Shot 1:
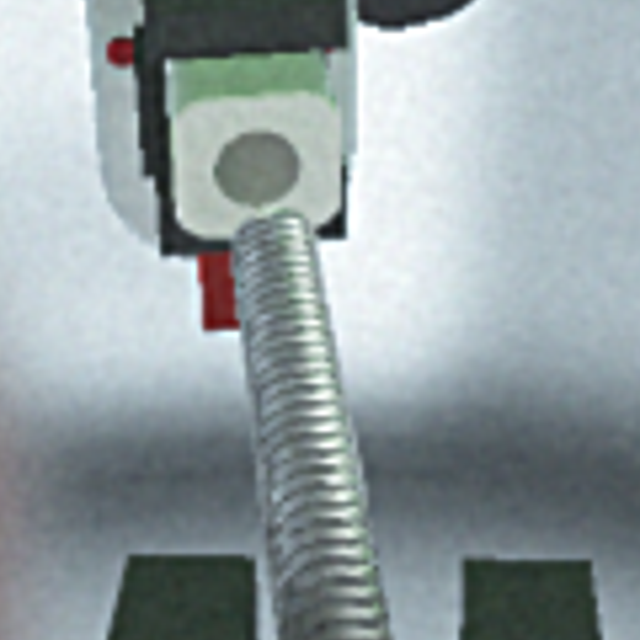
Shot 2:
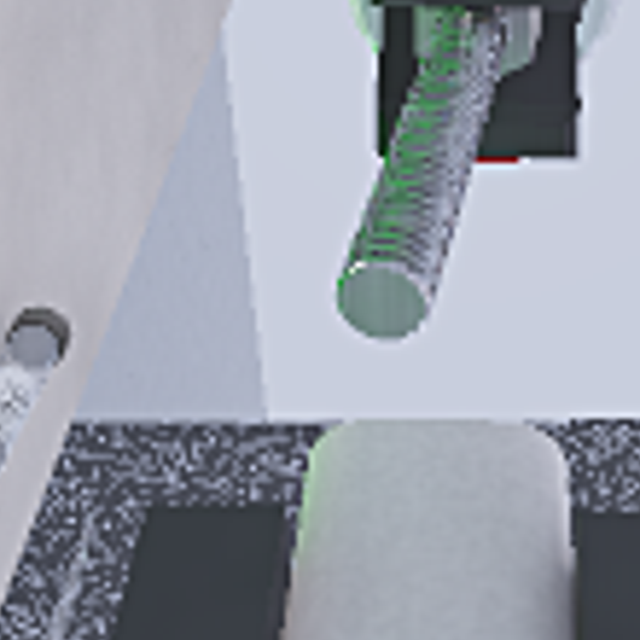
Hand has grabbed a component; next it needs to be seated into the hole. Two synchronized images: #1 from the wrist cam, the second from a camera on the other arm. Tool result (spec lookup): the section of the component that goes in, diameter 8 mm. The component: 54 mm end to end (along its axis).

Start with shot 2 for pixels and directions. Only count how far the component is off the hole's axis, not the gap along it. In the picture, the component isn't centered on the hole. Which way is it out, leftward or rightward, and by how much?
Leftward, 5.4 mm

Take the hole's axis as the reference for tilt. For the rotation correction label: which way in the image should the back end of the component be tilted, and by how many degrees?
Left, 8°
